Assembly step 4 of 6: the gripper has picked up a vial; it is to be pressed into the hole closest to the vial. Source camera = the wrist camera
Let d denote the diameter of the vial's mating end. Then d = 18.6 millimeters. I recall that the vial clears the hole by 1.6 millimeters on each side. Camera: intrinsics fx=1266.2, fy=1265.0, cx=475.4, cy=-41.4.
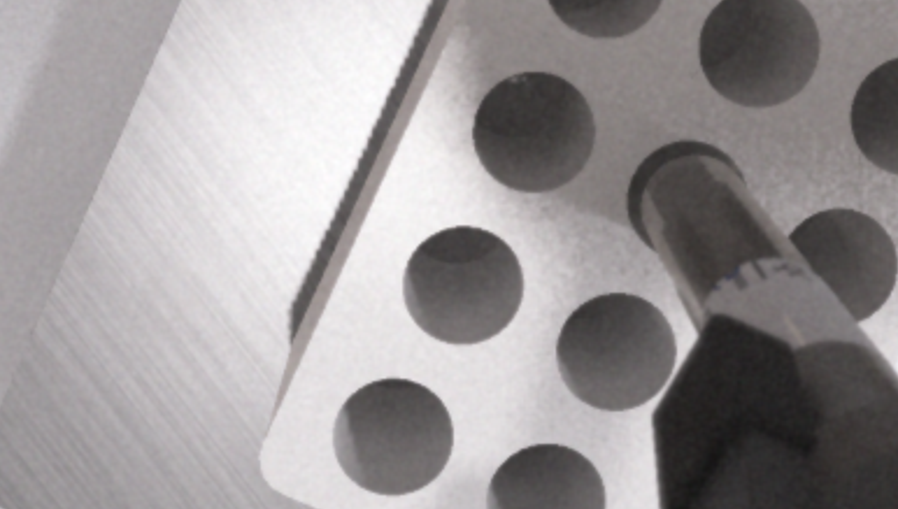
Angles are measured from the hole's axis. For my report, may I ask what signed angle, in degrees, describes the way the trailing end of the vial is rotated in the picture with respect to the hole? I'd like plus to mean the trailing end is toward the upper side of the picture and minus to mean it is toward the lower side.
-3°
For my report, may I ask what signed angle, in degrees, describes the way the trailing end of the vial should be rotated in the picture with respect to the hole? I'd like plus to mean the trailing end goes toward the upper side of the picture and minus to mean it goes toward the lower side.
+3°
